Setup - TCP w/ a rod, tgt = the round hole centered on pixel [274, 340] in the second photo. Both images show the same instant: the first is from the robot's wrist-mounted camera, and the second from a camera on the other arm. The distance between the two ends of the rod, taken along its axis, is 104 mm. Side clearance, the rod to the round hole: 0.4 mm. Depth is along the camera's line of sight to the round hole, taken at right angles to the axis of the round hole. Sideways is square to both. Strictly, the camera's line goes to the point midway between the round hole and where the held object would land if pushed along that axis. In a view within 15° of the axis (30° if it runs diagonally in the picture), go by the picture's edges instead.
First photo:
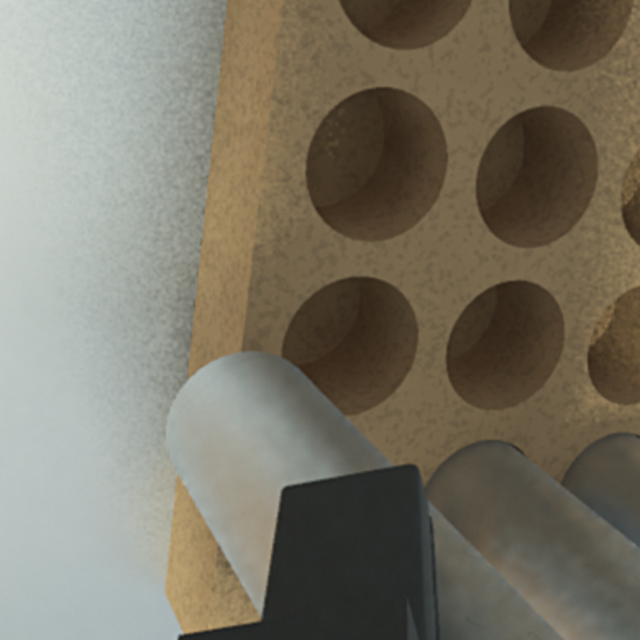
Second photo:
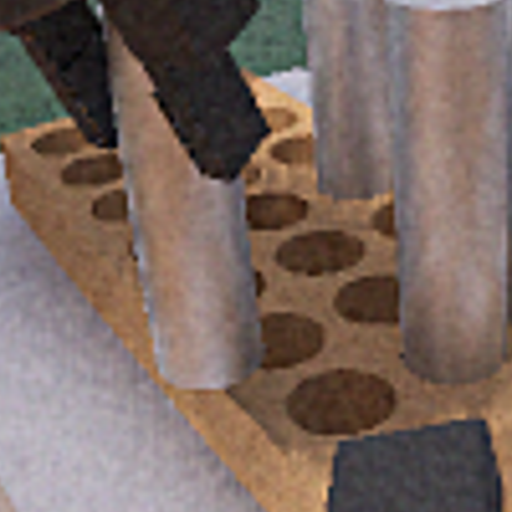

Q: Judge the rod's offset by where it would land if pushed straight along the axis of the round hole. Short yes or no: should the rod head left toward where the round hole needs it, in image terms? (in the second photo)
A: No
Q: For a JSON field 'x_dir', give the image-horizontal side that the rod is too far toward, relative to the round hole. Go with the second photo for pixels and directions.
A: left
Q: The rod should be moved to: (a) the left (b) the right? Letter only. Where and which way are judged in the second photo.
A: b
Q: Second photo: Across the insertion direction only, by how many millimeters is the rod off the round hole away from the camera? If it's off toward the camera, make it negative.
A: -16 mm
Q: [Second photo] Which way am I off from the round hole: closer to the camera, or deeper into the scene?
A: Closer to the camera.
